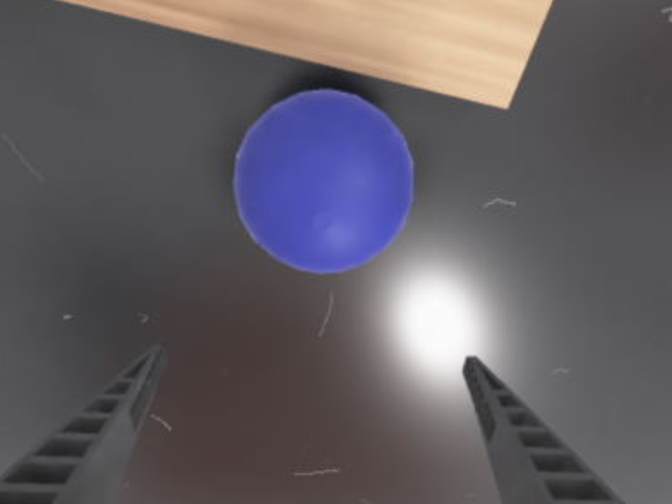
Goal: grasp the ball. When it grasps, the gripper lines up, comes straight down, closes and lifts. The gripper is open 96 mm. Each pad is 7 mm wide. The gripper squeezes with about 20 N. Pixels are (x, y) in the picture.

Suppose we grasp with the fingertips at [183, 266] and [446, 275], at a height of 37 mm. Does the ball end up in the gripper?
No
